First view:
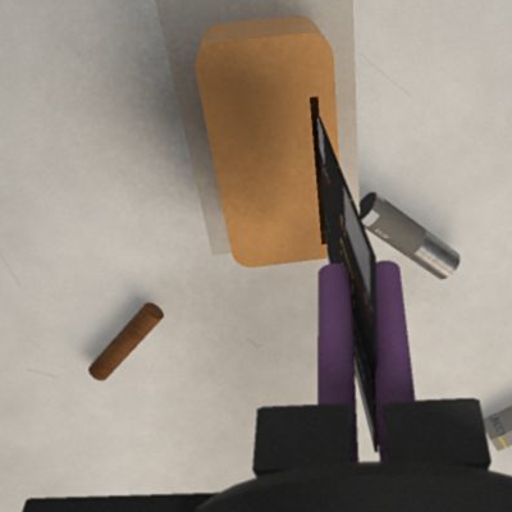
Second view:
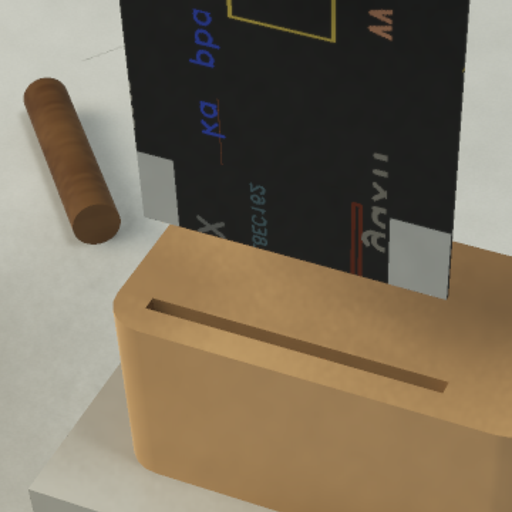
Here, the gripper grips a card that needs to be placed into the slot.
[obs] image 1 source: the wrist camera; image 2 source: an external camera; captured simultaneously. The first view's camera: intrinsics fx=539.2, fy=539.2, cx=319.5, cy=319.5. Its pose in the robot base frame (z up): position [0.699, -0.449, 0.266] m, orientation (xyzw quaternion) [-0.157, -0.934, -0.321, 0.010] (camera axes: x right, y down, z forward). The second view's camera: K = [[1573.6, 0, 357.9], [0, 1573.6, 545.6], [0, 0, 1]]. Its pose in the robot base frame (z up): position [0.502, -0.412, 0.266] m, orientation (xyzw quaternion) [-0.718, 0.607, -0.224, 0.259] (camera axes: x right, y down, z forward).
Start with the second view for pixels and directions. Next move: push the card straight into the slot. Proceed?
Yes. It's lined up and straight, so slide it straight in.

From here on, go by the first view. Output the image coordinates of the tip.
[324, 198]

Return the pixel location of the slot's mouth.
[319, 176]

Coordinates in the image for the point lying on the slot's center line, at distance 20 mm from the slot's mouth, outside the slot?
[327, 200]

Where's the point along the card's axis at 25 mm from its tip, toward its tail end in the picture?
[335, 233]

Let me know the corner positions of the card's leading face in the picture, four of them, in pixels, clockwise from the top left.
[317, 121], [320, 121], [330, 263], [328, 264]

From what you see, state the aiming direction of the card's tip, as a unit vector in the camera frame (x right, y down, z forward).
[-0.12, -0.59, 0.80]

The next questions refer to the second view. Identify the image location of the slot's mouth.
[293, 344]

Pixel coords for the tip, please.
[292, 256]

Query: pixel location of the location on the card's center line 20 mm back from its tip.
[290, 155]

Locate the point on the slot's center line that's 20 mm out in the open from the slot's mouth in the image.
[290, 253]

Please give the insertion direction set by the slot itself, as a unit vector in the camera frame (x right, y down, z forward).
[-0.01, 0.64, 0.77]

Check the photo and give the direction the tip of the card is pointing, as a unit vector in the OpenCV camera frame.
[-0.01, 0.64, 0.77]

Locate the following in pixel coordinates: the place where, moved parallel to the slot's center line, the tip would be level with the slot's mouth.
[295, 342]

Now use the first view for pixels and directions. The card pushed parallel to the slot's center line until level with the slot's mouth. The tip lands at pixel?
[318, 177]
